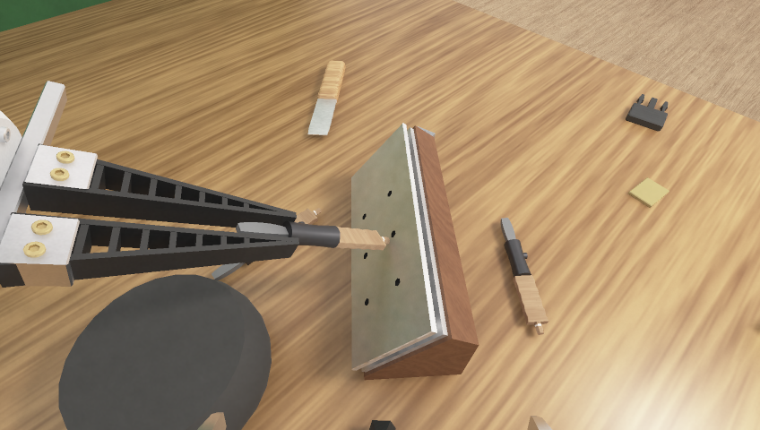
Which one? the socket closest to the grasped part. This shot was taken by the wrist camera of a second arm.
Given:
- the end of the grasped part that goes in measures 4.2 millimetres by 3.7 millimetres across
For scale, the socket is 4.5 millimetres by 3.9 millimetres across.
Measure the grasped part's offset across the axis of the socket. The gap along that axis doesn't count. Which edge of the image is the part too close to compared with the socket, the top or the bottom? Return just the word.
bottom
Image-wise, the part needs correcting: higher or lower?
Higher
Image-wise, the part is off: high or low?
Low
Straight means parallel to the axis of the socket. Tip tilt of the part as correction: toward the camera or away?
As correction, the tip should be tilted 13° toward the camera.
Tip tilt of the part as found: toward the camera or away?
As found, the tip is tilted 13° away from the camera.
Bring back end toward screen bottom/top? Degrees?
Toward screen top, 12°
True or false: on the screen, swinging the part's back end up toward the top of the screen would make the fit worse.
False
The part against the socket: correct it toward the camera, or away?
toward the camera
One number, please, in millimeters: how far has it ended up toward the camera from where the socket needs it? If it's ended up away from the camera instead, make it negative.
-2 mm
